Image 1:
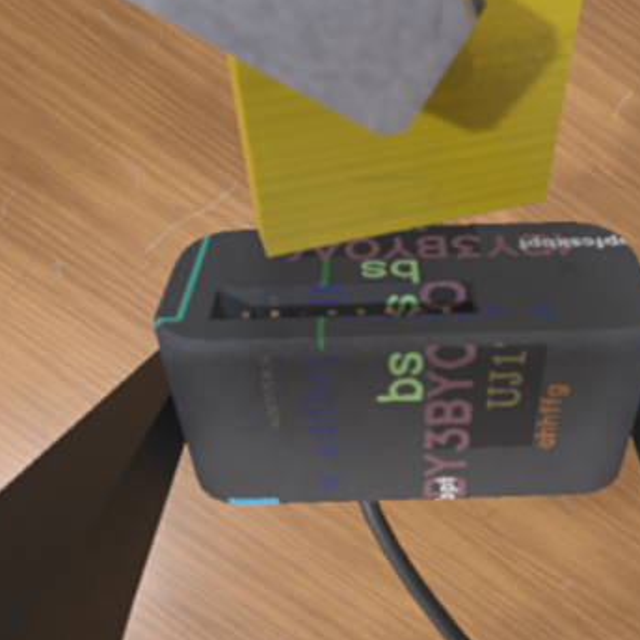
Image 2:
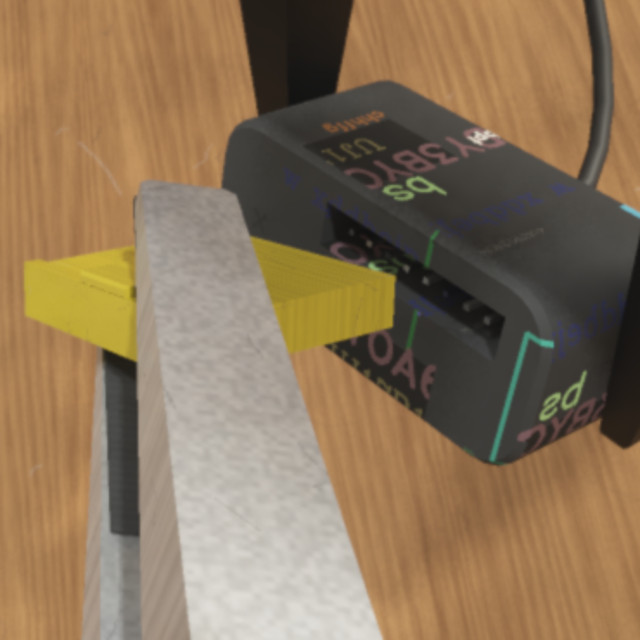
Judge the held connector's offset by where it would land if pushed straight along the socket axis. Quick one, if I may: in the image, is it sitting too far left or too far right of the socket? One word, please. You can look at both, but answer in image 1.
right

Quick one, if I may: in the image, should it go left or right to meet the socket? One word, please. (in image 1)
left

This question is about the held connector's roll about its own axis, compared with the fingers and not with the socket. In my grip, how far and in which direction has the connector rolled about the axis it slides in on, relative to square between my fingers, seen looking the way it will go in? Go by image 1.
30.7° counterclockwise

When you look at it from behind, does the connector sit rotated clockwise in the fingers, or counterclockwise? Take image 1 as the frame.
counterclockwise

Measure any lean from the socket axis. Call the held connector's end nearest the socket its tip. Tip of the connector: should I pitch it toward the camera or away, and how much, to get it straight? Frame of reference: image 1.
Toward, 7.5°

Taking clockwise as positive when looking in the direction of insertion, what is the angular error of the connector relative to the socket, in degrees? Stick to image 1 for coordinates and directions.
-16.8°

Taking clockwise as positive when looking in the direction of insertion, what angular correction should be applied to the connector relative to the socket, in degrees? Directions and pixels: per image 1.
16.8°

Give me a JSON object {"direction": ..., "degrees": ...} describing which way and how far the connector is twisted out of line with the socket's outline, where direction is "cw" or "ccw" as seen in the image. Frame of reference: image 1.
{"direction": "ccw", "degrees": 16.8}
